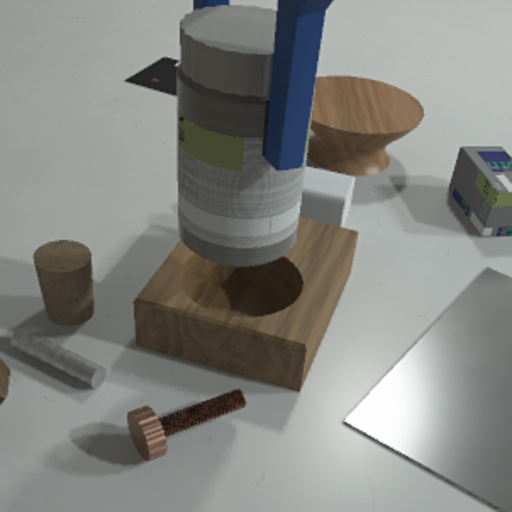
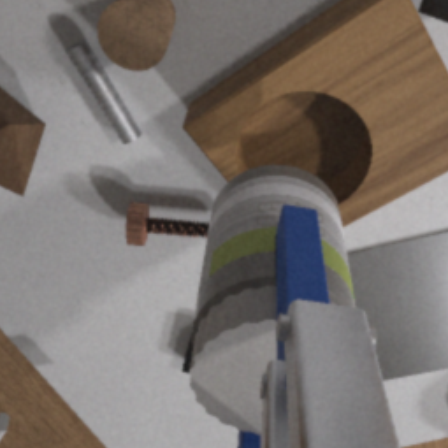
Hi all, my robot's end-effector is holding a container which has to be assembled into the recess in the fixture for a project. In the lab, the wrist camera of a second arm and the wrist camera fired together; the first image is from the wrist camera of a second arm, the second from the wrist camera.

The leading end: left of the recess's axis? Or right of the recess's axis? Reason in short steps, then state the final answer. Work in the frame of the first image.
Leading end at [237, 235], recess at [241, 278]
Gap along the axis ≈ 29.3 mm
Pushed straight in, it lands at [233, 297]
Its miss has a component of 6.8 px left
Scale that way ≈ 2.4 px/mm
Offset = 6.8 / 2.4 = 2.8 mm
=> Left

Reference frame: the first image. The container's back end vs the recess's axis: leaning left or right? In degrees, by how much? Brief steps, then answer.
Leading end at [237, 235]
50 mm back along its center line: [245, 104]
If it were straight, that would be at [245, 104]
The difference has a component of 0.0 px left
At about 3.02 px/mm, that's 0.0 / 3.02 = 0.0 mm
Its back end leans asin(0.0 / 50) = 0° that way
=> 0 deg

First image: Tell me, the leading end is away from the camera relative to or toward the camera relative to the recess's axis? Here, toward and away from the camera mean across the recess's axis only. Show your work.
The first image: leading end at [237, 235], recess at [241, 278]
The second image: leading end at [275, 218], recess at [303, 156]
Let g be the gap along the axis, d the offset away from the first image's camera, and s the offset to the right in the first image
s ≈ -2.9 mm
In the first image it looks 15.8 mm out along the axis: 0.81 g + 0.58 d = 15.8
In the second image it looks 20.6 mm out along the axis: 0.46 g - 0.63 d + 0.62 s = 20.6
Solving: g = 29.5 mm, d = -14.0 mm
=> Toward

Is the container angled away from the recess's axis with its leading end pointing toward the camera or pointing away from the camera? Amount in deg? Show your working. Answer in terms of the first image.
Leading end at [237, 235]
50 mm back along its center line: [245, 104]
If it were straight, that would be at [245, 104]
The difference has a component of 0.0 px toward the camera
At about 1.27 px/mm, that's 0.0 / 1.27 = 0.0 mm
Its back end leans asin(0.0 / 50) = 0° that way
=> 0 deg
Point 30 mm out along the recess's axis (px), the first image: [246, 215]
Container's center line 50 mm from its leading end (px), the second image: [275, 317]
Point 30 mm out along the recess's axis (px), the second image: [307, 197]
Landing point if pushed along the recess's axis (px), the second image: [275, 177]
